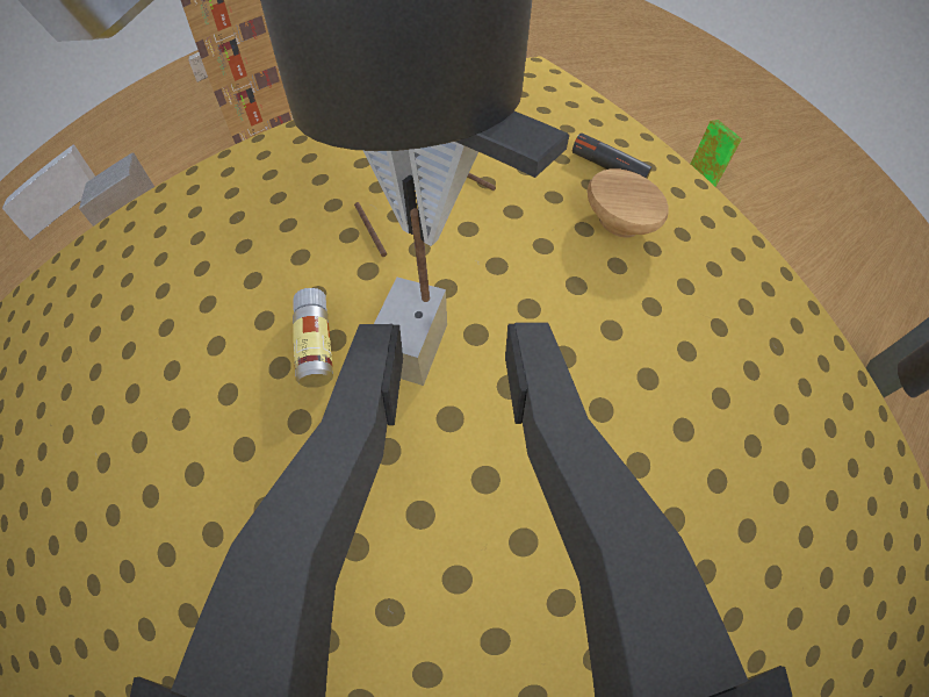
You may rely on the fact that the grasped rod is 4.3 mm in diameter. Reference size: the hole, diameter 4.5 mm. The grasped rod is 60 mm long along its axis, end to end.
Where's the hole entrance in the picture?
(418, 314)
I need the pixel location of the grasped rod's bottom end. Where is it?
(425, 298)
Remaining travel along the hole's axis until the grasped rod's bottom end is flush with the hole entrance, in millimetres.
11.4 mm
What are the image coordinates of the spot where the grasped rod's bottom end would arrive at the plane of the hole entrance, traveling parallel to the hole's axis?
(427, 310)
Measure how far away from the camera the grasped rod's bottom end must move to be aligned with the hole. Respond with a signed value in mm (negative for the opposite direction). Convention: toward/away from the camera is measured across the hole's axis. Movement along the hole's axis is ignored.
-1.6
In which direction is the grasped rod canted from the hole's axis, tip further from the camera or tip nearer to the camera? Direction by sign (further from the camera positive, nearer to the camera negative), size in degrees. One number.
0
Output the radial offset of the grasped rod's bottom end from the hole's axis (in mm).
5.1 mm
